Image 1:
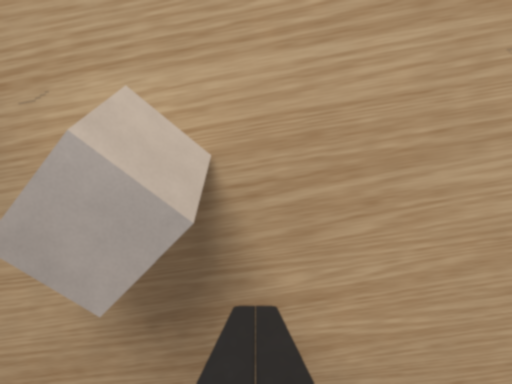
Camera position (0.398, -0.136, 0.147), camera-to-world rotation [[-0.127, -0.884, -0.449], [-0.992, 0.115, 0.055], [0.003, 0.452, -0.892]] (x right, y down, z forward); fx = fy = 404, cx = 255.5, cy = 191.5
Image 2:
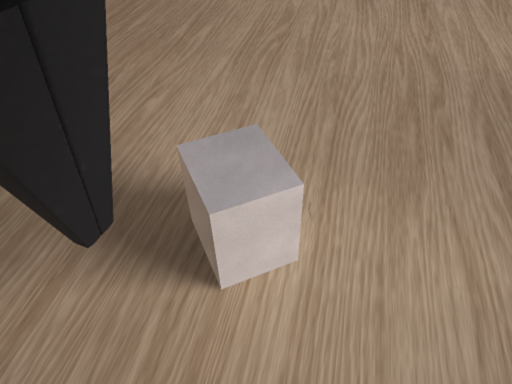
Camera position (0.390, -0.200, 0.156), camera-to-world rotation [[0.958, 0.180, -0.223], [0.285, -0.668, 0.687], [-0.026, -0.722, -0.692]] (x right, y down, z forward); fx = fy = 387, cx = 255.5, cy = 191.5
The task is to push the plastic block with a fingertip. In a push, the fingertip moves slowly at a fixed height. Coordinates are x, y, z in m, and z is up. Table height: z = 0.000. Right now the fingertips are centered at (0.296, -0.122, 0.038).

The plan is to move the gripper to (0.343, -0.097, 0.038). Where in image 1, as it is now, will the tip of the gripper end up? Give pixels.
(154, 206)

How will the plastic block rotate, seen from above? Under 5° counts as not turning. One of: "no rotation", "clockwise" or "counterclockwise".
counterclockwise
